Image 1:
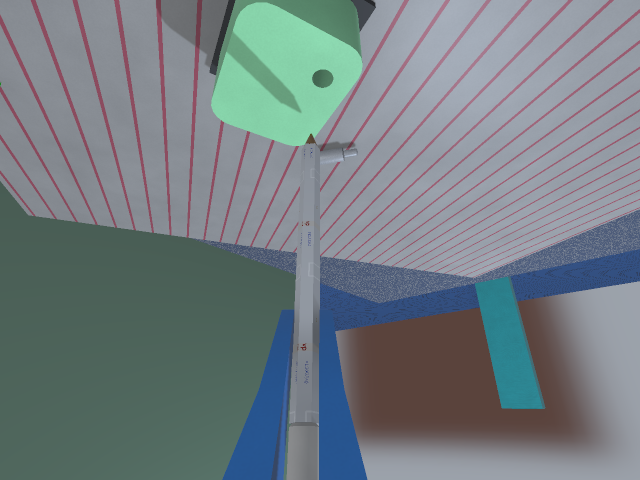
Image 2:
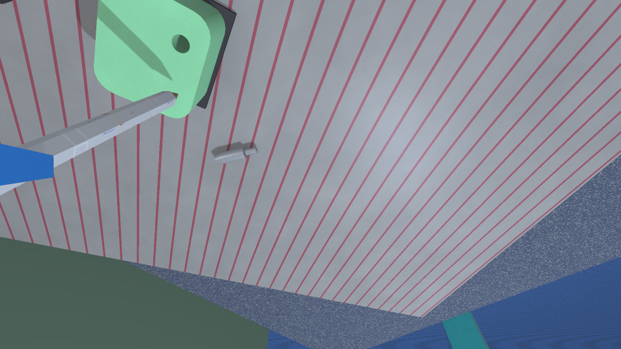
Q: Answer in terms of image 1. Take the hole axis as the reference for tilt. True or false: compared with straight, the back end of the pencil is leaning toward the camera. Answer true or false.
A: true

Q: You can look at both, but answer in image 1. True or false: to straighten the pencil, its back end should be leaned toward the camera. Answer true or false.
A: false

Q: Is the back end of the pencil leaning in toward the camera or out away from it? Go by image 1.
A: toward

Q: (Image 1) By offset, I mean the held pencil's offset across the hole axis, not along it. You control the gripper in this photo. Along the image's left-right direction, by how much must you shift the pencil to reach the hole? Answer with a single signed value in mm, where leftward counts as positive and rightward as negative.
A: -5.9 mm

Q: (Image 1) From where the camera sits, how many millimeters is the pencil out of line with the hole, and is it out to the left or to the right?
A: 5.9 mm, to the left

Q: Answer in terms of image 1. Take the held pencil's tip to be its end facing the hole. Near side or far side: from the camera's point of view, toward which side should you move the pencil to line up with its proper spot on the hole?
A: Near side

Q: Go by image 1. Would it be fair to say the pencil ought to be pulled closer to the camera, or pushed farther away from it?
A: pulled
